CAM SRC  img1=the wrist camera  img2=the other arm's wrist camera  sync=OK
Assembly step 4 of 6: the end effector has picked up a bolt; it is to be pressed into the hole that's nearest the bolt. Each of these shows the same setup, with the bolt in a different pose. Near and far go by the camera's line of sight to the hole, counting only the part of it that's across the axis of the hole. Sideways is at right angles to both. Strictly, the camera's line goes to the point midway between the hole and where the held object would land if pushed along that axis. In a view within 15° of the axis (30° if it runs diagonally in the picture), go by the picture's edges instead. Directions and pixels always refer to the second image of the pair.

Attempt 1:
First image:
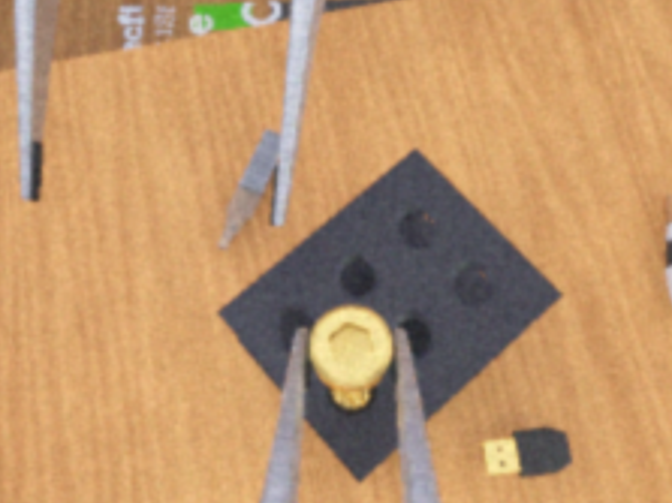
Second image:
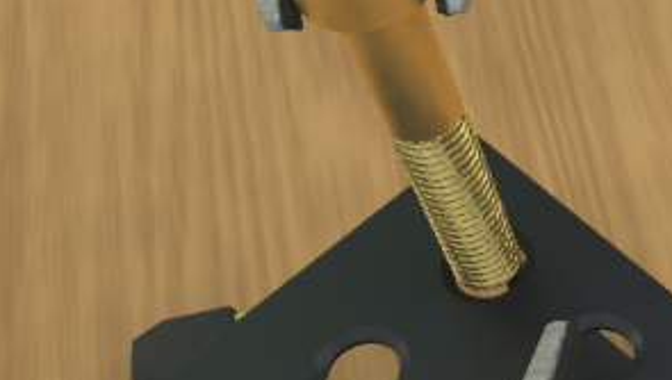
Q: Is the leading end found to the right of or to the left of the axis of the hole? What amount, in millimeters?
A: 0.0 mm

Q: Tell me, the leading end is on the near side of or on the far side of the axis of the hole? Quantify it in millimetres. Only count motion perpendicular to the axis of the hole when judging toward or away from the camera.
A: 0.0 mm

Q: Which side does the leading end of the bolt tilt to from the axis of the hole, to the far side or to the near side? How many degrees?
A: 0 degrees

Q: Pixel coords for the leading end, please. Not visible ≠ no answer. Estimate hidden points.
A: [487, 262]

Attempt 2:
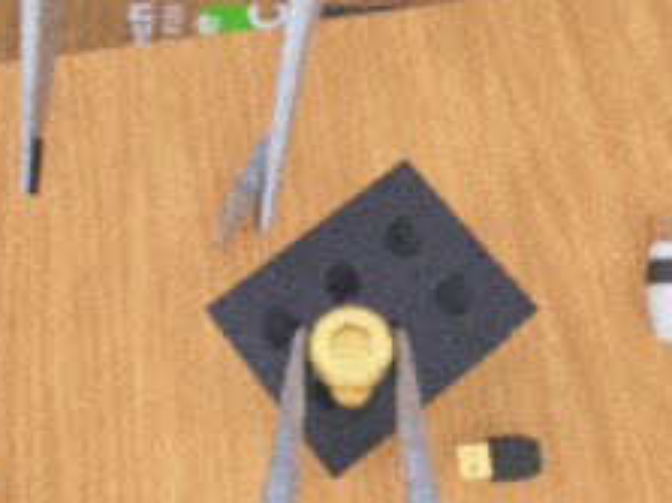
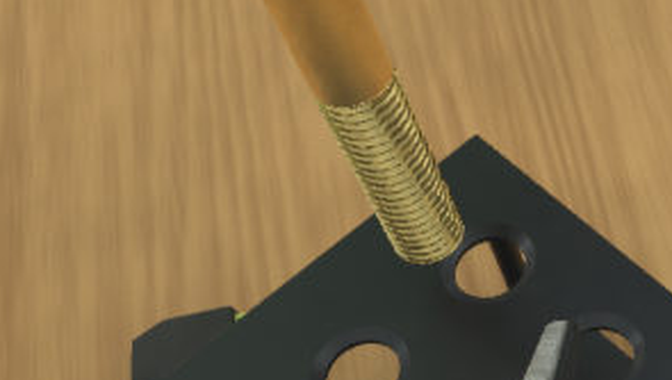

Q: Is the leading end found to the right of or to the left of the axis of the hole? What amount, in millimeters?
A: left, 6.8 mm

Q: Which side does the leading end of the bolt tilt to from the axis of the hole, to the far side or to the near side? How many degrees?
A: 0 degrees

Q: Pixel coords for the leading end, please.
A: [429, 235]
